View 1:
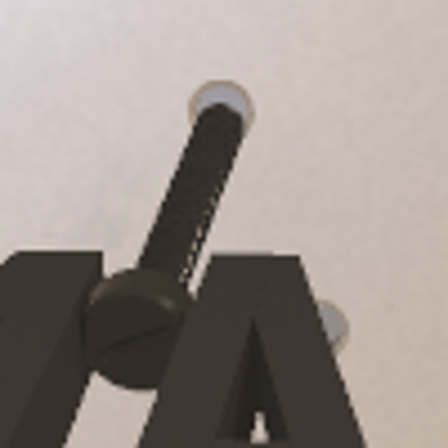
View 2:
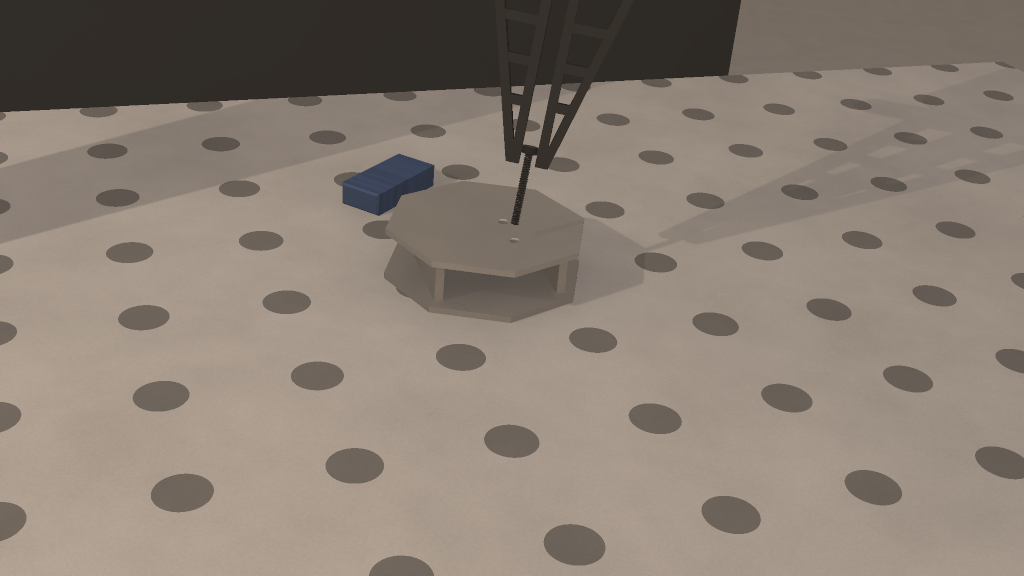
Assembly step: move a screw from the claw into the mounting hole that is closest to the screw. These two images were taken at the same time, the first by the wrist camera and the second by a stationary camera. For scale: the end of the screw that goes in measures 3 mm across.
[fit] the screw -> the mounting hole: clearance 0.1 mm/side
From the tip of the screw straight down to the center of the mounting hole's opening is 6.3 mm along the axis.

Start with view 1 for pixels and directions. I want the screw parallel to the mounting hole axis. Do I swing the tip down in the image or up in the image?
Down
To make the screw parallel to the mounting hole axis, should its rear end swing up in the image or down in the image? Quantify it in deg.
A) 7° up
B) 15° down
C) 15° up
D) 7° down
C
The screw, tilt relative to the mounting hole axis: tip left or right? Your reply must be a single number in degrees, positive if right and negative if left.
5
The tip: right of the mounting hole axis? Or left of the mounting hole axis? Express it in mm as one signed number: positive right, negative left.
0.5
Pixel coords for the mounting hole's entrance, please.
x=220, y=113
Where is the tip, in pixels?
x=221, y=125
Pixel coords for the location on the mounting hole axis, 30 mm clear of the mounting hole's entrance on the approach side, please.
x=178, y=190
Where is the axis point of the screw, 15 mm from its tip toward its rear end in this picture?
x=178, y=234
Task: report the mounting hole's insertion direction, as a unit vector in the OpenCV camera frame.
[-0.01, -0.17, 0.99]
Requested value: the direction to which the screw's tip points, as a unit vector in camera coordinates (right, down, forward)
[0.08, -0.42, 0.91]
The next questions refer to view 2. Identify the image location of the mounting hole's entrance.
x=514, y=240
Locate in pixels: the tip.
x=514, y=224
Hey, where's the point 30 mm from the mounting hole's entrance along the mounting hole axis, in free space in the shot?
x=521, y=160
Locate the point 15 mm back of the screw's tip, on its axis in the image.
x=523, y=181
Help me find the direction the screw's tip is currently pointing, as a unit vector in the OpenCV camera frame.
[-0.20, 0.95, 0.24]
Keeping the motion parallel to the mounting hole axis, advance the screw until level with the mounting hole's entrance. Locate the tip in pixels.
x=513, y=240
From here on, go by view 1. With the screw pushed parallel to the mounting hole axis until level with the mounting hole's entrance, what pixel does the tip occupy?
x=228, y=111
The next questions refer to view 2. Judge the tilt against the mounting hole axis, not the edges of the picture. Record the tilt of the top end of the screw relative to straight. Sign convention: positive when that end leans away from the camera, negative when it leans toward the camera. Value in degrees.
15°
